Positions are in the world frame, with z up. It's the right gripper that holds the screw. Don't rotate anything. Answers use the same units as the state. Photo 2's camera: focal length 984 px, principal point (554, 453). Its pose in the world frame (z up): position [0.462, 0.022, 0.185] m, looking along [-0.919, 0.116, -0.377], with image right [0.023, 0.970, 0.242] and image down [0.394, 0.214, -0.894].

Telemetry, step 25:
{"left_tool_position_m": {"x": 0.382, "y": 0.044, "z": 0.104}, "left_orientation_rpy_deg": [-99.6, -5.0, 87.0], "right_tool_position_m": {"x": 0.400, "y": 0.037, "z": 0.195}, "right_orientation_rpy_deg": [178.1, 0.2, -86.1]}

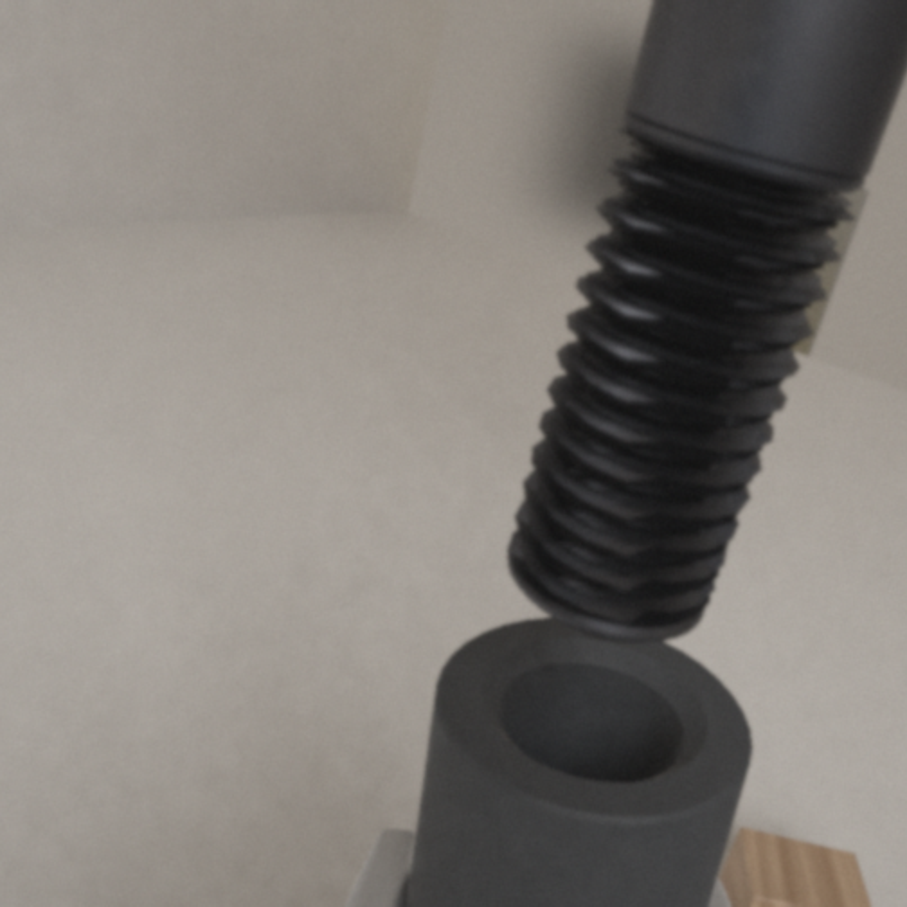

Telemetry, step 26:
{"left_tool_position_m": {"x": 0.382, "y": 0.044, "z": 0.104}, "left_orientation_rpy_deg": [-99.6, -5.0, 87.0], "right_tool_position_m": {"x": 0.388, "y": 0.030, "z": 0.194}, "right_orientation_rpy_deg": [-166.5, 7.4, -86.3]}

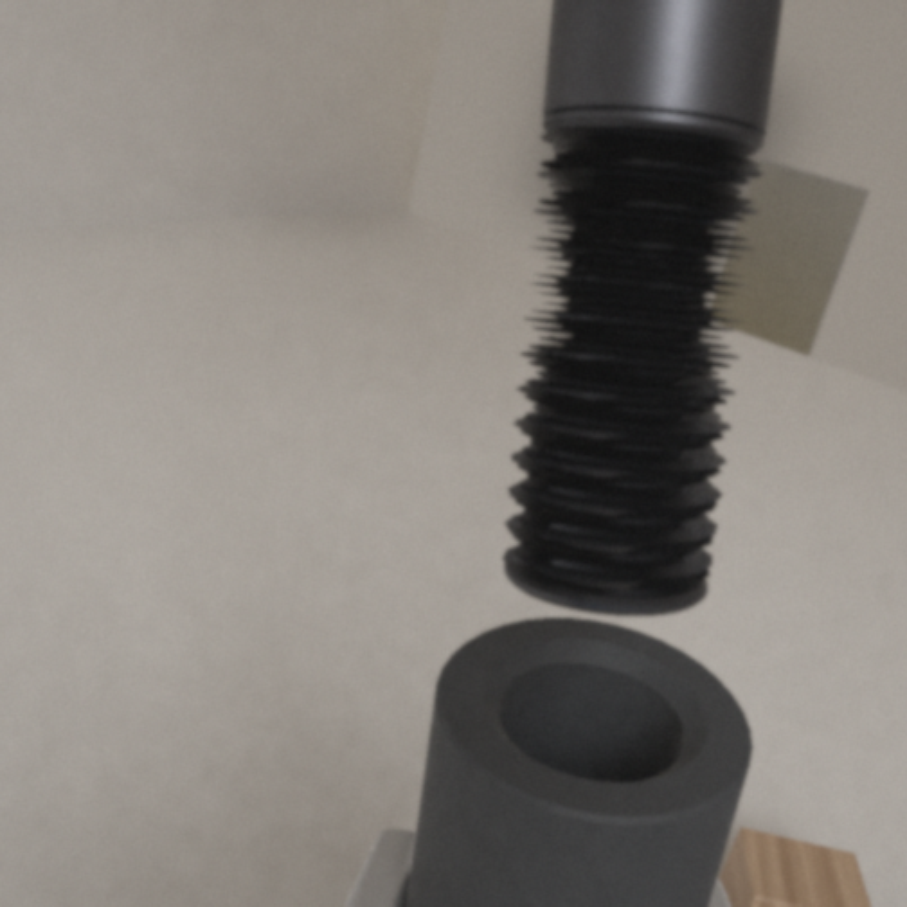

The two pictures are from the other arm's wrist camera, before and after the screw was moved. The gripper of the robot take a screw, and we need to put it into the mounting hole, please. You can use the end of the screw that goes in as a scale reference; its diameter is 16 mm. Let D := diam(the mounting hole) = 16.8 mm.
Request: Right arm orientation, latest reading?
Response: [-166.5, 7.4, -86.3]

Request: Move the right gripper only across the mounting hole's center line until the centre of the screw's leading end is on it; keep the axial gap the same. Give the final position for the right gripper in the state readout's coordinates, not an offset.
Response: {"x": 0.381, "y": 0.033, "z": 0.194}
